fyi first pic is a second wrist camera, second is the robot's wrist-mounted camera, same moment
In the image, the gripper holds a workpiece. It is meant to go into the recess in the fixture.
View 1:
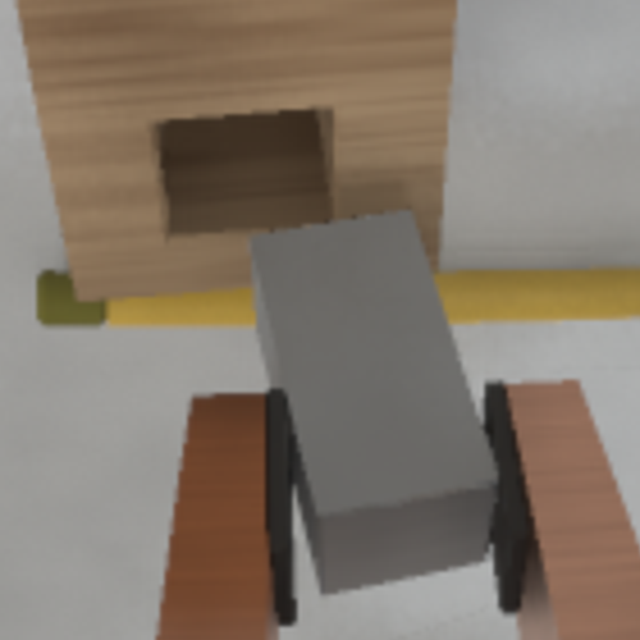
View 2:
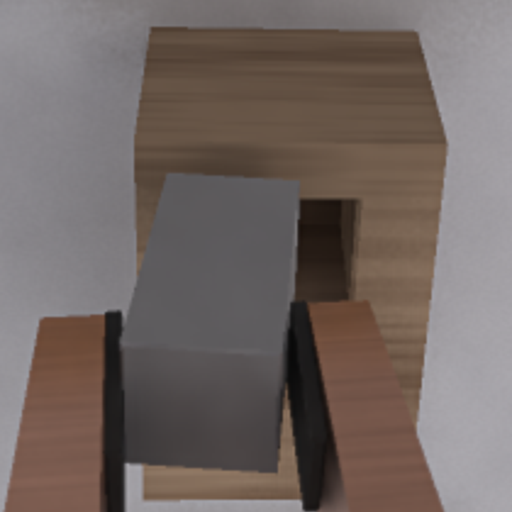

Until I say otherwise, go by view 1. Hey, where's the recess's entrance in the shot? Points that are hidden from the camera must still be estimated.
(248, 178)

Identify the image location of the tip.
(330, 270)

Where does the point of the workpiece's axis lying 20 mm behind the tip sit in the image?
(376, 434)

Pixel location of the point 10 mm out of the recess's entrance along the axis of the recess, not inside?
(256, 255)

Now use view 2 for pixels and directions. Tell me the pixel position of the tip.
(232, 230)

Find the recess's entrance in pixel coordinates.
(288, 255)

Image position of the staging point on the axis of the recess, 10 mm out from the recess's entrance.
(291, 304)

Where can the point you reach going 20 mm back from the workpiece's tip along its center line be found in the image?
(213, 335)

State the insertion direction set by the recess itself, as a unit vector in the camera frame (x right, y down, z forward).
[-0.05, -0.46, 0.89]

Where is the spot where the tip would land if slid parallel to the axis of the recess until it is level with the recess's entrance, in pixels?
(233, 202)

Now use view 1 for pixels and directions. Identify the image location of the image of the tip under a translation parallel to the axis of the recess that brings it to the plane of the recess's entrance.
(323, 226)

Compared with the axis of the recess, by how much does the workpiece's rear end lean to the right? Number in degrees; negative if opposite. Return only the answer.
5

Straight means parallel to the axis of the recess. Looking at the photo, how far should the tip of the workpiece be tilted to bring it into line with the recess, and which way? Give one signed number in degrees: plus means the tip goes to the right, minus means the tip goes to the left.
5°

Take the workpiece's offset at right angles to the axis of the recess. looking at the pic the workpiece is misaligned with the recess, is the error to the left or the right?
to the right

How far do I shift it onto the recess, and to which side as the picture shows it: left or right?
7 mm to the left

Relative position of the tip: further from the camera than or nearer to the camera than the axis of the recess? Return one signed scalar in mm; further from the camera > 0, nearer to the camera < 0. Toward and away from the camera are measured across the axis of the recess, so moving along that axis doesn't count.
9

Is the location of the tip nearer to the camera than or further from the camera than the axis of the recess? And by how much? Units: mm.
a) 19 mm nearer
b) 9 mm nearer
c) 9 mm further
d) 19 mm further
c

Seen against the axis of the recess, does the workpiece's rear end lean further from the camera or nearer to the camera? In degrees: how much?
2° further
